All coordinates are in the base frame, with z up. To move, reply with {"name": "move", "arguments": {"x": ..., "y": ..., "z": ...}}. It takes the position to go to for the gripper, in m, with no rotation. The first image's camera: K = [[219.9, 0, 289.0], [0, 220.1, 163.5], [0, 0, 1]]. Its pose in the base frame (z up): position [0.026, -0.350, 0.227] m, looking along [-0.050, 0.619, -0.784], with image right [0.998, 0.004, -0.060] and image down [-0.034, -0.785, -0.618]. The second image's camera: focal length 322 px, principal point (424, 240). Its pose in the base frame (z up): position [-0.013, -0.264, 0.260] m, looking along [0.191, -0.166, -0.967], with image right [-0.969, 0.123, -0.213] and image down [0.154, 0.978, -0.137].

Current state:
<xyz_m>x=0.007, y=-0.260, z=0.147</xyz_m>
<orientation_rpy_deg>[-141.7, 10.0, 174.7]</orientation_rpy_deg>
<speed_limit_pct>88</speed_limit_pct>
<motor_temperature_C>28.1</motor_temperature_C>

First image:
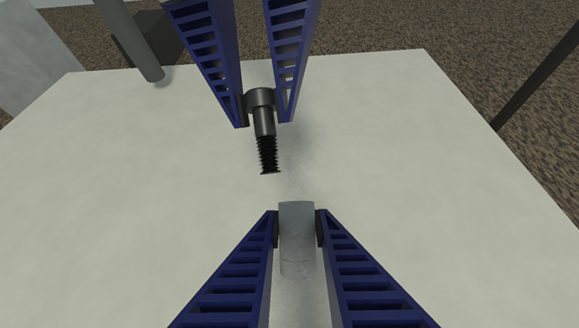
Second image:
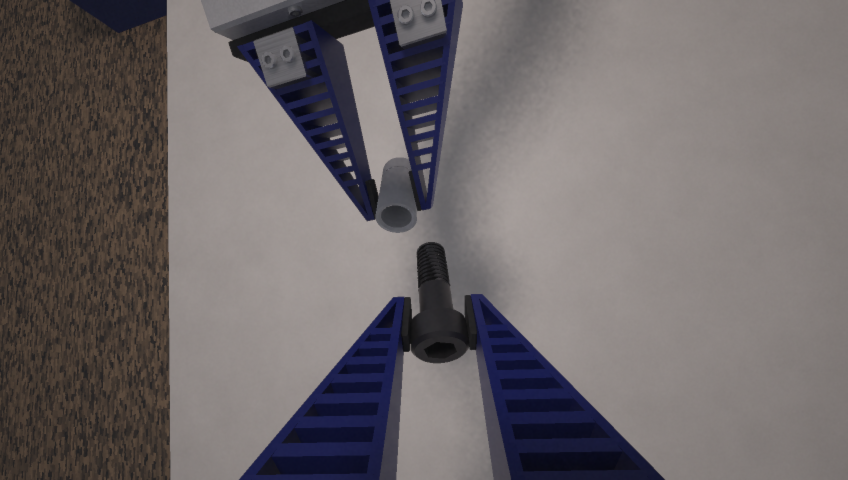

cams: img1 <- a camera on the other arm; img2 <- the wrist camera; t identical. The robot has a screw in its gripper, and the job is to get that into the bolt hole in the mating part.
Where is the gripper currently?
x=0.007, y=-0.260, z=0.147
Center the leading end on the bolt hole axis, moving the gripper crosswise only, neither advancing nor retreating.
{"name": "move", "arguments": {"x": 0.020, "y": -0.264, "z": 0.153}}
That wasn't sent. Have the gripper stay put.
{"name": "move", "arguments": {"x": 0.007, "y": -0.260, "z": 0.147}}
